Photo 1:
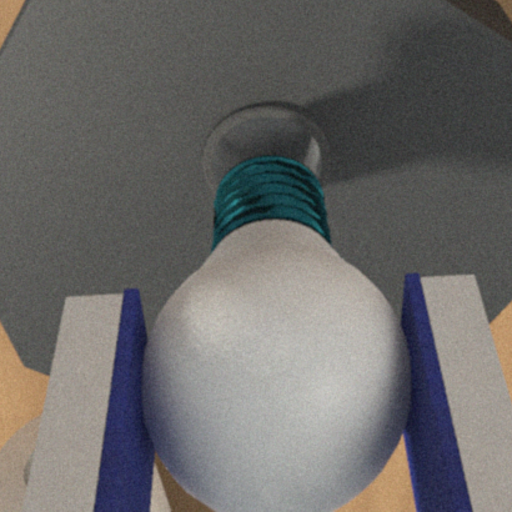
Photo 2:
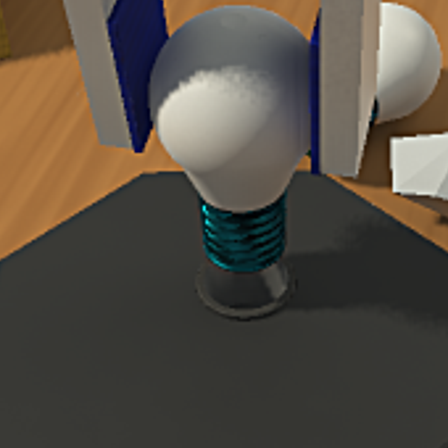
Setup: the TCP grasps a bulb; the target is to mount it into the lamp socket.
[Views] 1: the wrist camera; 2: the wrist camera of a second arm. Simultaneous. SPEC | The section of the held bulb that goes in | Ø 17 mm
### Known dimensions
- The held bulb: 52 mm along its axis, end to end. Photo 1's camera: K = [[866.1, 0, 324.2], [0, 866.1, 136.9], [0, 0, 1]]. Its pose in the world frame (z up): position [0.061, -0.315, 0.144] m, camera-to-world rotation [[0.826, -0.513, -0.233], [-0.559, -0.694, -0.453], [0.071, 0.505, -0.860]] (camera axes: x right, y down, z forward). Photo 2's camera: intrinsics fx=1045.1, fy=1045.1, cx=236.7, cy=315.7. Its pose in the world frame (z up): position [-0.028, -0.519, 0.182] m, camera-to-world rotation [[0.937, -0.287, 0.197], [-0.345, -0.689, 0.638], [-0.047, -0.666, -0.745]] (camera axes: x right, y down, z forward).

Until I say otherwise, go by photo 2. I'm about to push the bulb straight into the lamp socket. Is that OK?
Yes. It's lined up and straight, so push it straight in.
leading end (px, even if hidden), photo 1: (269, 199)
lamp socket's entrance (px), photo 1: (267, 164)
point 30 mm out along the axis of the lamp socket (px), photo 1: (270, 286)
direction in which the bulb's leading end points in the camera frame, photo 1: [-0.08, -0.51, 0.86]
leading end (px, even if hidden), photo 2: (244, 245)
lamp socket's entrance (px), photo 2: (245, 278)
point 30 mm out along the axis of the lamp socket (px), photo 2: (239, 166)
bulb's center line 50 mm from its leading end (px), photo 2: (234, 29)
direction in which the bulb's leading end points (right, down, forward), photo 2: [0.04, 0.66, 0.75]
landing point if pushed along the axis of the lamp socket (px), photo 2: (246, 278)
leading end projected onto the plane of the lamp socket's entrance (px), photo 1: (268, 164)
